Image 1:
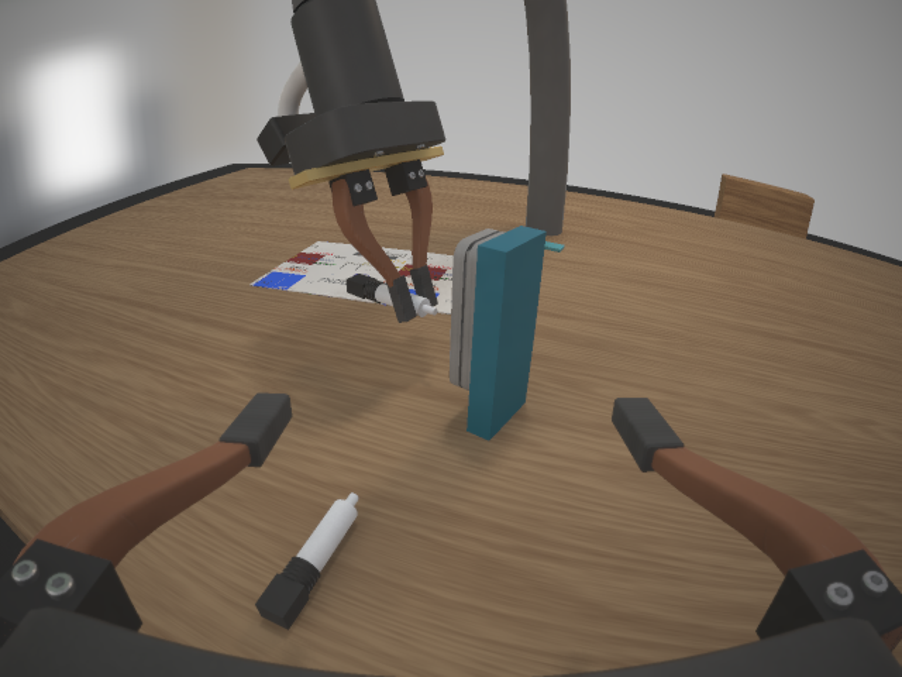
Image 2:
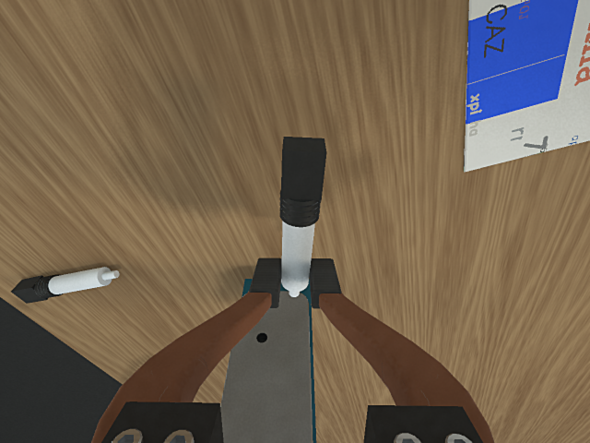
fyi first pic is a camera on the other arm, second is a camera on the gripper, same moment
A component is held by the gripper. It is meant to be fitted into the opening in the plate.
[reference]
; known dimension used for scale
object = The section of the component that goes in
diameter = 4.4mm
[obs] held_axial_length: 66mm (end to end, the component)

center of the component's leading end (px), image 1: (435, 311)
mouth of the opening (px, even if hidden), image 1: (465, 331)
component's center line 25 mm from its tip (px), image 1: (401, 299)
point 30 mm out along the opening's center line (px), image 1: (417, 315)
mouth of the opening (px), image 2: (262, 337)
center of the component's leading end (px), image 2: (294, 293)
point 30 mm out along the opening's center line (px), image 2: (257, 298)
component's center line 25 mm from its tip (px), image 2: (297, 249)
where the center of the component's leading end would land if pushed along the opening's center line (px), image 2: (293, 331)
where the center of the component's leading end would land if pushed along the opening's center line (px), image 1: (480, 326)
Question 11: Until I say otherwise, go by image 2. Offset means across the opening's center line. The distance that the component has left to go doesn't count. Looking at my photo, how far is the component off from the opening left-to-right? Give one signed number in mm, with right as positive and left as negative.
+15.1 mm
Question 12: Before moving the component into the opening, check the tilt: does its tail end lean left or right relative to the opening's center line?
right
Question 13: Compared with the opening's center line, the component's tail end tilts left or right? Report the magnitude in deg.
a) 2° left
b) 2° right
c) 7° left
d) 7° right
b
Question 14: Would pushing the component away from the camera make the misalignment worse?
Yes
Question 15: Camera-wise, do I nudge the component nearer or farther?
nearer
